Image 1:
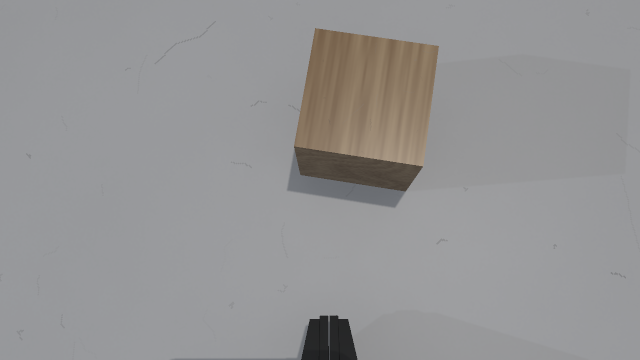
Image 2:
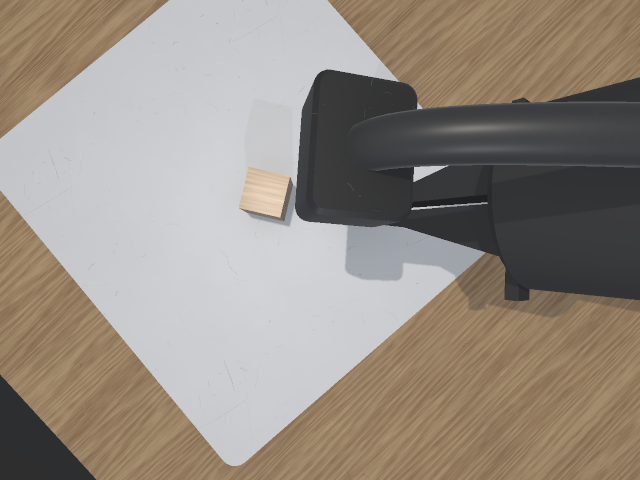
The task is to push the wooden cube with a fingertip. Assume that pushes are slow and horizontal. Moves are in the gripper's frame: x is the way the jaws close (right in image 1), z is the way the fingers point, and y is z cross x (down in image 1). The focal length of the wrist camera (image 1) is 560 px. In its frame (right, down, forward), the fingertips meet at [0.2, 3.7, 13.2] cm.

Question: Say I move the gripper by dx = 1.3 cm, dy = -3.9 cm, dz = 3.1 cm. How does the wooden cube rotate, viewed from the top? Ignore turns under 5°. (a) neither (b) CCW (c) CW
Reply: b

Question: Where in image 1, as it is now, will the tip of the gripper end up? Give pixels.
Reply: [379, 134]

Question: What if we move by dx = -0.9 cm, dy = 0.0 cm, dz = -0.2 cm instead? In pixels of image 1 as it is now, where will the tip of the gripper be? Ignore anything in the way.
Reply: [290, 344]

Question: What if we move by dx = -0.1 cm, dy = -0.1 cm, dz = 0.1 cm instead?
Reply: [324, 330]

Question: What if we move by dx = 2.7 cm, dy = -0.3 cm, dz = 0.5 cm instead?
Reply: [439, 313]
